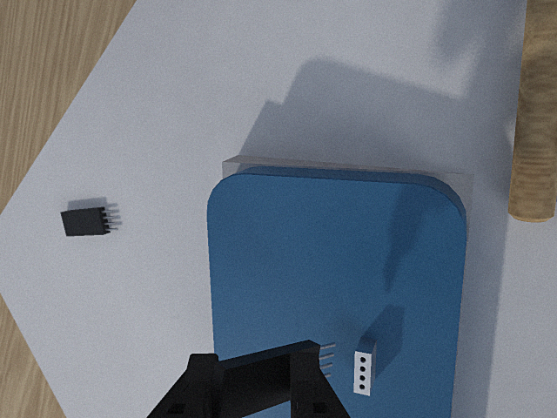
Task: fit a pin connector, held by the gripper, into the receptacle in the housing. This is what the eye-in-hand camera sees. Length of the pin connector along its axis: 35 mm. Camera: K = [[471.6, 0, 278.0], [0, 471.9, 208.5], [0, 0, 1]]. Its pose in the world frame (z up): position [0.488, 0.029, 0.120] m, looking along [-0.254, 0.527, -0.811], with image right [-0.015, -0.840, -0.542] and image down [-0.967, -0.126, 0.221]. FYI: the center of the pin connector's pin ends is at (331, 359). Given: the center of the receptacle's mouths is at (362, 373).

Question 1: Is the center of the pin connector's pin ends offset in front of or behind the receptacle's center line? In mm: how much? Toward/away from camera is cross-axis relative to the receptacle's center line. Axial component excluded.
in front, 2.9 mm

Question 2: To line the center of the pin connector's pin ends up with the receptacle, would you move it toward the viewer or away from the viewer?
away

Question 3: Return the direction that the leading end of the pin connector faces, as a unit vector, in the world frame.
[-0.22, -0.23, -0.95]

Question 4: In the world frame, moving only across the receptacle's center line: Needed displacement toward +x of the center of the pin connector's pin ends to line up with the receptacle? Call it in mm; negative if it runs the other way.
-5.3

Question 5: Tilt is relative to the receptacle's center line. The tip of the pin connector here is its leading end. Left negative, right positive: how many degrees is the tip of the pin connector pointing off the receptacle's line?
28°

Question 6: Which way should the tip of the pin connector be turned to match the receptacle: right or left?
Left

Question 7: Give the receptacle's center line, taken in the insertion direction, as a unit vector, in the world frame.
[0.00, 0.20, -0.98]

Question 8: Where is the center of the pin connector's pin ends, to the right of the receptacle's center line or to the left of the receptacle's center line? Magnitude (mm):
left, 8.0 mm

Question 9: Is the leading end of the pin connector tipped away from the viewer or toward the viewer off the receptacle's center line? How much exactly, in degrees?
away, 5°

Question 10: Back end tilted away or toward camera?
toward

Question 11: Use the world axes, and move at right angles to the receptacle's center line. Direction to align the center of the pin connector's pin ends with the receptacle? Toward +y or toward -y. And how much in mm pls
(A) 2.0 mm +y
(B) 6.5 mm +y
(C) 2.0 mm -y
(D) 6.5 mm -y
D

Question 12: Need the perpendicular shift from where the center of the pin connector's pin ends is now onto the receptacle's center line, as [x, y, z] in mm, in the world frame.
[-5.3, -6.5, -1.3]
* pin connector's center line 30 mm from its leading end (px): (235, 388)
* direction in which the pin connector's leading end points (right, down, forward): [0.71, 0.03, 0.70]
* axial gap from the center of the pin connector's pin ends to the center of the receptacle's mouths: 4.6 mm
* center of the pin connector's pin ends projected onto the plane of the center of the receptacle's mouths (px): (336, 349)
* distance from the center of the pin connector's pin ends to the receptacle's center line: 8.5 mm
